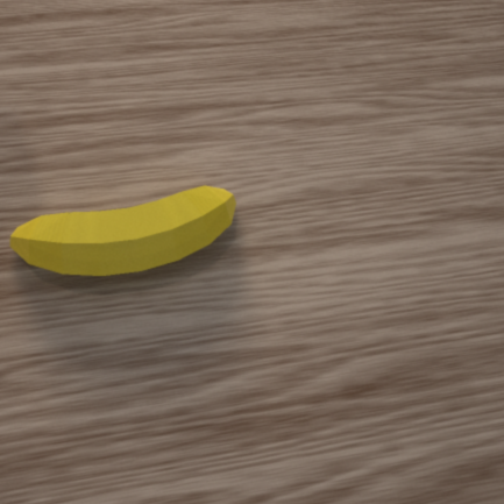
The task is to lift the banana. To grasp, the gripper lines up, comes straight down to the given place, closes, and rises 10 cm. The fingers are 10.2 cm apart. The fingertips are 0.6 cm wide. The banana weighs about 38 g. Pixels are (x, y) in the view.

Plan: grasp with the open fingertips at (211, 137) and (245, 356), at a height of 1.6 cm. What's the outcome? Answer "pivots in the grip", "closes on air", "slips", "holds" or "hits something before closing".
slips
